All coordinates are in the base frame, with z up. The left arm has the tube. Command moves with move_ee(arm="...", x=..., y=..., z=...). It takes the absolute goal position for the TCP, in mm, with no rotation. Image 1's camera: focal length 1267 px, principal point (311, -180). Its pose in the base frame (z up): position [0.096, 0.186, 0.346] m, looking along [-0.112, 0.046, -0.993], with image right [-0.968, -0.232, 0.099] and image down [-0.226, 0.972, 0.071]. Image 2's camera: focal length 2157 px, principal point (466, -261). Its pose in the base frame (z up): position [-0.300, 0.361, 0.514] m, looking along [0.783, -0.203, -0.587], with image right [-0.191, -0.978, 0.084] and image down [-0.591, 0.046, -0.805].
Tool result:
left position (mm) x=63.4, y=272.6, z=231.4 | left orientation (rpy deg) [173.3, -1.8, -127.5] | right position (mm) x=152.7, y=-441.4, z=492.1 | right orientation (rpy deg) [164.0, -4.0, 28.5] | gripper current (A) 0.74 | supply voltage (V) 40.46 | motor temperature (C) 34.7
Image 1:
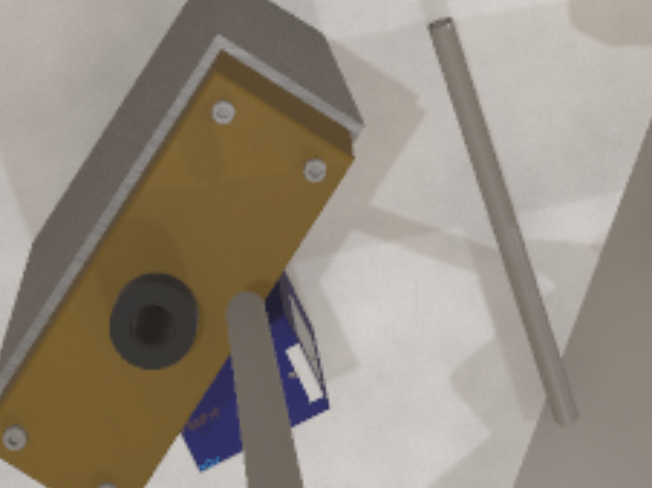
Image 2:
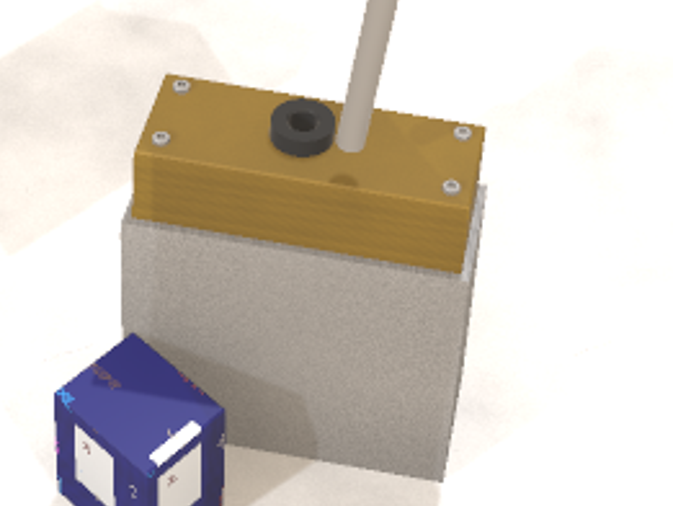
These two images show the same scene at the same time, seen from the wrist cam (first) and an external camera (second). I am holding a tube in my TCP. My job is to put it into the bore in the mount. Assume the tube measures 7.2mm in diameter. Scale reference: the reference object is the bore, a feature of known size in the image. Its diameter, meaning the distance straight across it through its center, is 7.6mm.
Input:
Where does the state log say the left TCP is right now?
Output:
x=63.4, y=272.6, z=231.4

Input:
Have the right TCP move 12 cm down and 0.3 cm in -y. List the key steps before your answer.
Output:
Now at x=152.7, y=-441.4, z=492.1
Move by x=0.0, y=-3.0, z=-120.0
x: 152.7 + 0.0 = 152.7
y: -441.4 - 3.0 = -444.4
z: 492.1 - 120.0 = 372.1
Answer: move_ee(arm="right", x=152.7, y=-444.4, z=372.1)

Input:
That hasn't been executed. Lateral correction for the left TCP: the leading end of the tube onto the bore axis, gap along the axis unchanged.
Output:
move_ee(arm="left", x=79.3, y=281.7, z=230.2)
